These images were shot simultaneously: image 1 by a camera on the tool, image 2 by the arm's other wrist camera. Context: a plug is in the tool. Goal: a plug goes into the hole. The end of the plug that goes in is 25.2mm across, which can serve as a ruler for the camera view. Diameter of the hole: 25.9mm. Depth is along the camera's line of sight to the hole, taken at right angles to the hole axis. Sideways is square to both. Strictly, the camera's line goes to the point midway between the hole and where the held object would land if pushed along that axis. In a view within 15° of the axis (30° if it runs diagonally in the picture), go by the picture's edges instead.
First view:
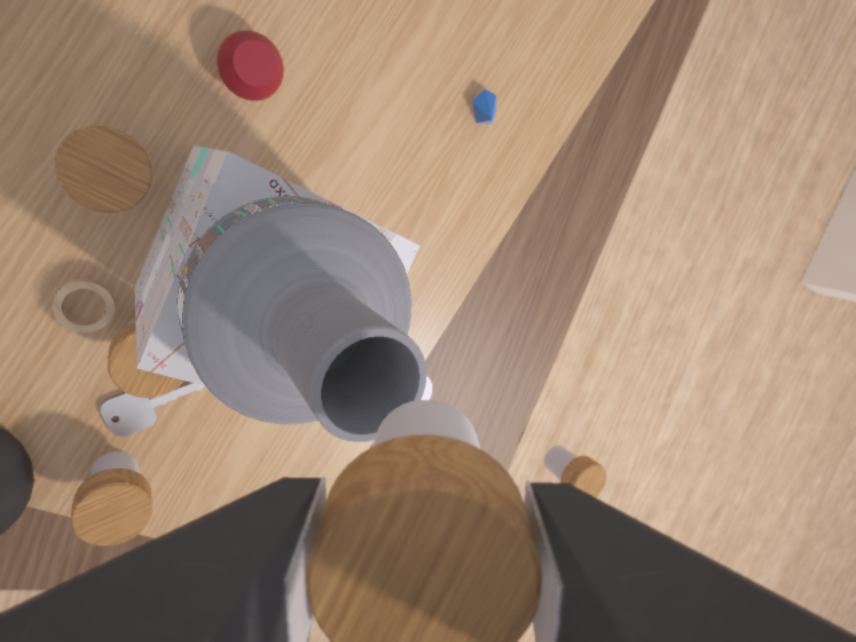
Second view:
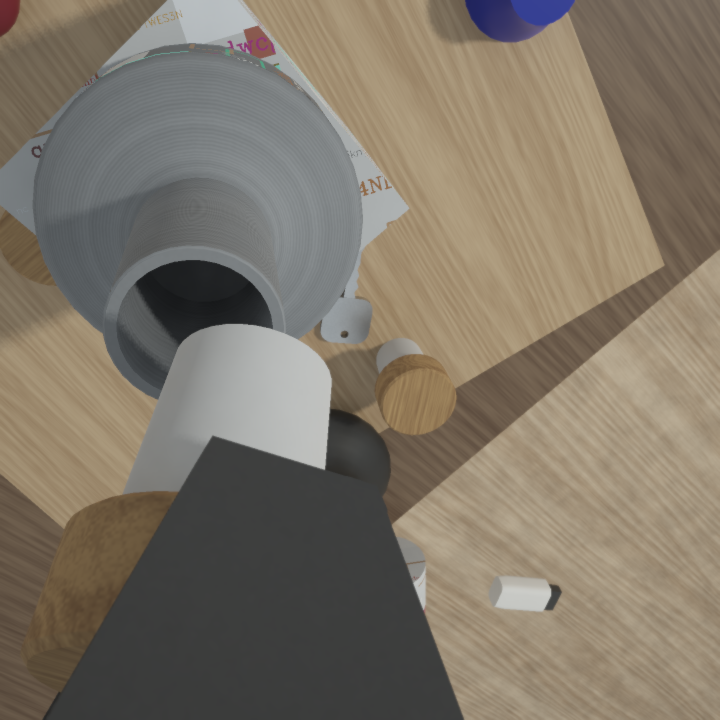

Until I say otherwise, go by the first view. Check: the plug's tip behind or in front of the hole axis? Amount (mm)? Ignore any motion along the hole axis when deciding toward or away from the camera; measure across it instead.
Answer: Behind, 9 mm

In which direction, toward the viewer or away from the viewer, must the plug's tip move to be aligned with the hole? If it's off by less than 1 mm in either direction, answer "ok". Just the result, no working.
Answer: Toward

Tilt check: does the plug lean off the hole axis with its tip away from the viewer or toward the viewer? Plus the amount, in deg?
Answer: Away, 20 deg

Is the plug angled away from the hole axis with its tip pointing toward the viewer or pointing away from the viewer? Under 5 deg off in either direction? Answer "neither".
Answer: Away

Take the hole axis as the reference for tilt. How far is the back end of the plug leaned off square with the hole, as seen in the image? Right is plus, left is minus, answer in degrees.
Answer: -19°

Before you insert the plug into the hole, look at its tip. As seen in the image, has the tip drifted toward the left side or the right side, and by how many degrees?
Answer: The right side, 19 degrees
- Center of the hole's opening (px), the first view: [372, 386]
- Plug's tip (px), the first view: [426, 447]
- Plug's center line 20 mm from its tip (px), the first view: [425, 498]
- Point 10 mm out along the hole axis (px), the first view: [388, 403]
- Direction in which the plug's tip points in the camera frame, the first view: [0.01, -0.26, 0.97]
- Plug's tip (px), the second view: [253, 375]
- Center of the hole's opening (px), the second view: [196, 332]
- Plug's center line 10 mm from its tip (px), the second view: [240, 433]
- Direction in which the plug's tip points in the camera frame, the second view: [0.09, -0.79, 0.61]
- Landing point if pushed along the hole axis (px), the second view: [249, 319]
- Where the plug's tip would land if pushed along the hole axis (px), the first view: [391, 410]
